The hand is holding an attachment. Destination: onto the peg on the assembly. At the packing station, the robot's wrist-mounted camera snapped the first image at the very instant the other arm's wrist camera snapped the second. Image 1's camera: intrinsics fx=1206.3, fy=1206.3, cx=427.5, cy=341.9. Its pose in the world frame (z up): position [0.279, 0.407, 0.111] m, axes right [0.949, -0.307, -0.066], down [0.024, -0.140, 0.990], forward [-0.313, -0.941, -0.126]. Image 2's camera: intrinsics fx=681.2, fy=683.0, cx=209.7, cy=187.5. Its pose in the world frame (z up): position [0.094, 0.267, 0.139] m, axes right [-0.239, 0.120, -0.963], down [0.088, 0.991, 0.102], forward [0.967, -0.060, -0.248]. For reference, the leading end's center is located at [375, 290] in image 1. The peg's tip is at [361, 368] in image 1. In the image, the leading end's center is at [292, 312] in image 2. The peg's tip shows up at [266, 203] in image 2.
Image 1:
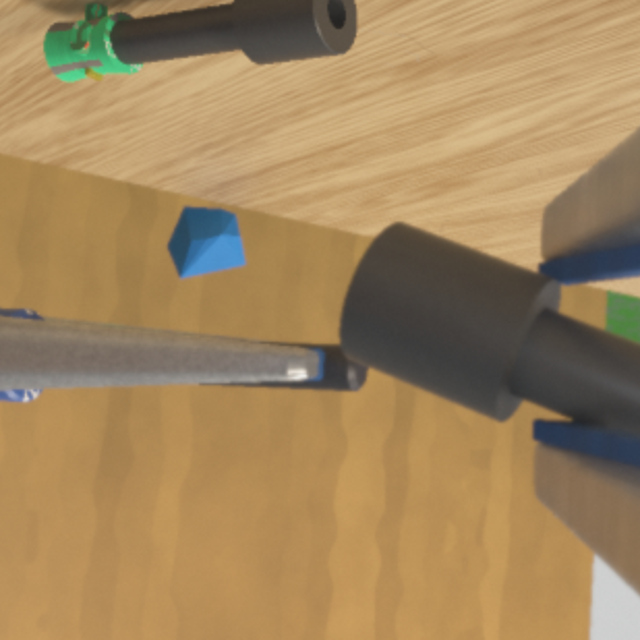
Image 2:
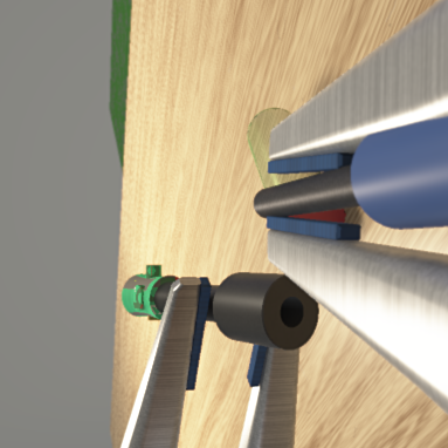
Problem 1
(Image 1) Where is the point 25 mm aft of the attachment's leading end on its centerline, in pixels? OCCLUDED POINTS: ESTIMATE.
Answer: [587, 374]
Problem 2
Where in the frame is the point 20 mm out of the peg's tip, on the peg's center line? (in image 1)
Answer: [512, 374]
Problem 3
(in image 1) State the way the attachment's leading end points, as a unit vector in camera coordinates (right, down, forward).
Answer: [-0.88, -0.36, 0.30]
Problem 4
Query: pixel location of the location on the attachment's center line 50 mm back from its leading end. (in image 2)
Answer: [173, 298]
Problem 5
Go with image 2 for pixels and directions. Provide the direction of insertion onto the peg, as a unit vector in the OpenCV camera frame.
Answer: [0.25, -0.09, -0.97]
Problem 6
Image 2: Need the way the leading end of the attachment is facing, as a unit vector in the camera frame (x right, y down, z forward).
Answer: [0.55, -0.08, -0.83]
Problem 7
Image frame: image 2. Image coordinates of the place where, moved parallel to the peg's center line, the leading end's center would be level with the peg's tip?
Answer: [310, 316]
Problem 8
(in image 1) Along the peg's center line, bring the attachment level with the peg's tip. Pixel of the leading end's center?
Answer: [291, 288]
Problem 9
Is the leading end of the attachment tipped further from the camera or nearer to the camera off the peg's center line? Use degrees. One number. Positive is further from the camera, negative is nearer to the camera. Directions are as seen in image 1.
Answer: 0
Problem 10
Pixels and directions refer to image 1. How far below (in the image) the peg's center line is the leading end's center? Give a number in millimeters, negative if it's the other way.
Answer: -9
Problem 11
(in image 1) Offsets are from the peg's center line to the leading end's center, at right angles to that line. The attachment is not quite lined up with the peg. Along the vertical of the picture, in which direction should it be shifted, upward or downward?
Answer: Downward
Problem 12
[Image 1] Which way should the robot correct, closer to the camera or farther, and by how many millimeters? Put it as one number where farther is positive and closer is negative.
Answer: +22 mm
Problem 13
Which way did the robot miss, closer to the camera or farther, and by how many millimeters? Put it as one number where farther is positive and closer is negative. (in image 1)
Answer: -22 mm
